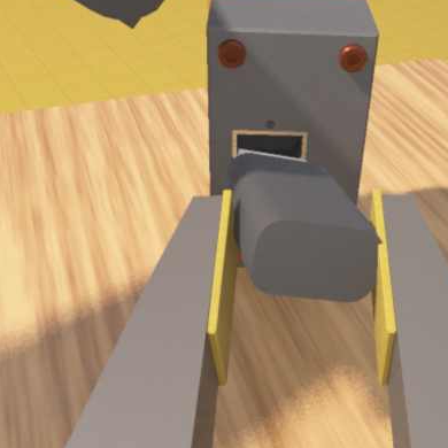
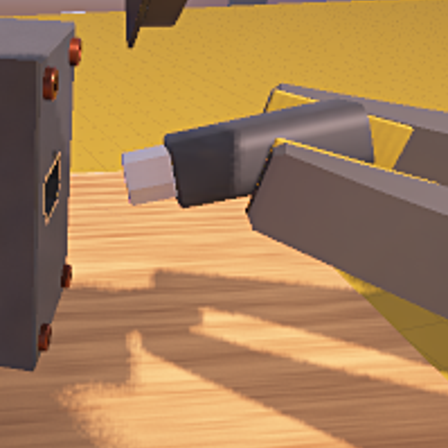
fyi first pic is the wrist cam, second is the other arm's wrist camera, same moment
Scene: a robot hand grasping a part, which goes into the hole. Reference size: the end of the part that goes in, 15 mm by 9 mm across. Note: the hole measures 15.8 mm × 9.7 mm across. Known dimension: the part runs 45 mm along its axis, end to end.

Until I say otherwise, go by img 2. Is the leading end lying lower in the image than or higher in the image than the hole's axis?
Higher
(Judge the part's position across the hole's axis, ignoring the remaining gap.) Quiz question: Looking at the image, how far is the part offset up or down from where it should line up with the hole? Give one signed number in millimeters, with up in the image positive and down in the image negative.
+3.4 mm
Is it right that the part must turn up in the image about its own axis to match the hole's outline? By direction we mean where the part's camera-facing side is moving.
No
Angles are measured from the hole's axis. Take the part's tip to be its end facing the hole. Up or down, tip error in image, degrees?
Down 18°
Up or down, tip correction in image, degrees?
Up 18°
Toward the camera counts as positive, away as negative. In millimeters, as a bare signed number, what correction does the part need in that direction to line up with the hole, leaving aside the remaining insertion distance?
-2.2
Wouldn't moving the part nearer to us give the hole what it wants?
No
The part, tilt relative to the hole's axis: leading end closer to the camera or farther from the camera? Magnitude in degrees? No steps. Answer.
2 deg closer
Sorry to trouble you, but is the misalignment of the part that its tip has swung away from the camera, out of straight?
No
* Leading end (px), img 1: (268, 173)
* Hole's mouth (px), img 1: (269, 152)
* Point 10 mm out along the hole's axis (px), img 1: (269, 174)
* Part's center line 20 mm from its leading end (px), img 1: (286, 206)
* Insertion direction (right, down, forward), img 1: [-0.06, -0.56, 0.83]
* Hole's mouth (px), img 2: (52, 188)
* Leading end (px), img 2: (125, 180)
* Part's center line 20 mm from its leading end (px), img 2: (224, 159)
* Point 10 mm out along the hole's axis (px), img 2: (98, 193)
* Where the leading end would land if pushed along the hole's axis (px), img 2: (52, 172)
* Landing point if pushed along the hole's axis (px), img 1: (267, 137)
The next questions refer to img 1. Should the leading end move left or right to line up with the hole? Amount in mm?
0.4 mm right
